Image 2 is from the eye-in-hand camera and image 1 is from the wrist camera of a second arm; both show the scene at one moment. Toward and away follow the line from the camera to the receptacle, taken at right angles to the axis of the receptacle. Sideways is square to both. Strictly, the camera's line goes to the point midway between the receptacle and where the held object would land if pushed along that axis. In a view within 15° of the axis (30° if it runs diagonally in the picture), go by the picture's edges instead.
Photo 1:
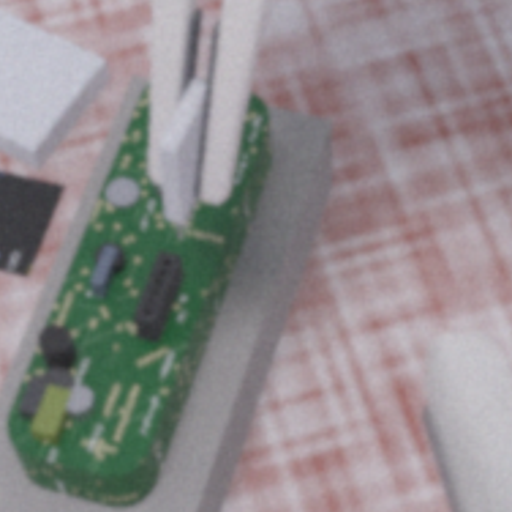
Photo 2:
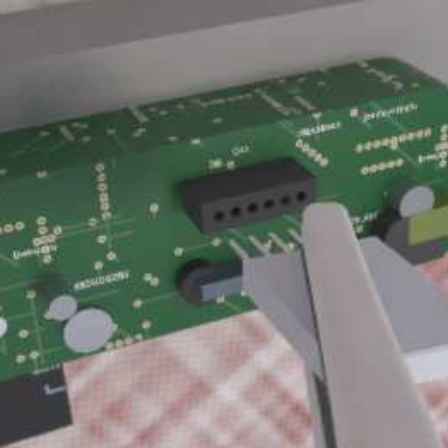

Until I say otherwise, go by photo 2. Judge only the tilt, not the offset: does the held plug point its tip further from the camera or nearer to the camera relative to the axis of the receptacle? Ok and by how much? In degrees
2° further
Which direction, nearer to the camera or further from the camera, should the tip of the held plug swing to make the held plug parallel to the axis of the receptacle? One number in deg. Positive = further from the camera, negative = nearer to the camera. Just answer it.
-2
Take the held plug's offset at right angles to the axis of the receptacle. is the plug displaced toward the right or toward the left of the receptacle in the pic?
toward the left
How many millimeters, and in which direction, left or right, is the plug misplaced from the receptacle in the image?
0.7 mm, left
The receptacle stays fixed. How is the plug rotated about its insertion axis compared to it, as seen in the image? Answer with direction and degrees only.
clockwise 5 degrees
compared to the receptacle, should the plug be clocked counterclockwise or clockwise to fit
counterclockwise
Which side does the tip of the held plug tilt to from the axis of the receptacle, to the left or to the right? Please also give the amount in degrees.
1° left
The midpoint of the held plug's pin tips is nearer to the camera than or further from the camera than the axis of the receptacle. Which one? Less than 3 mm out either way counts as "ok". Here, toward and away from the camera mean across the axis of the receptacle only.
nearer
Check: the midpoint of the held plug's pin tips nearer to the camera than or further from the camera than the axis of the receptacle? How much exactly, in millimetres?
9.8 mm nearer
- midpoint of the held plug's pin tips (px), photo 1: (191, 212)
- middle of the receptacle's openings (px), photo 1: (157, 286)
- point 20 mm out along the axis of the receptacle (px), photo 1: (146, 231)
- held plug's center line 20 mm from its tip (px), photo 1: (187, 149)
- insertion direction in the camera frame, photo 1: [0.02, 0.38, 0.93]
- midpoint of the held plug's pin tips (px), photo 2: (281, 234)
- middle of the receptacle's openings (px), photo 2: (261, 206)
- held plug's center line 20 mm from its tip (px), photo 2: (365, 314)
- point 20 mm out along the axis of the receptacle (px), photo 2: (326, 273)
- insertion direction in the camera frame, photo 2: [-0.36, -0.38, 0.85]
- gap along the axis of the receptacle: 20.9 mm
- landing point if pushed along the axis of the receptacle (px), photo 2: (216, 167)
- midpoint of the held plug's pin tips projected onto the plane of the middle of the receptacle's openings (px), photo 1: (199, 270)
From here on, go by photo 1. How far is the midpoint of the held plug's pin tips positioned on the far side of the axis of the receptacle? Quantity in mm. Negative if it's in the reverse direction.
+2.3
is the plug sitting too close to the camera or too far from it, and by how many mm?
too far from the camera, 2.3 mm
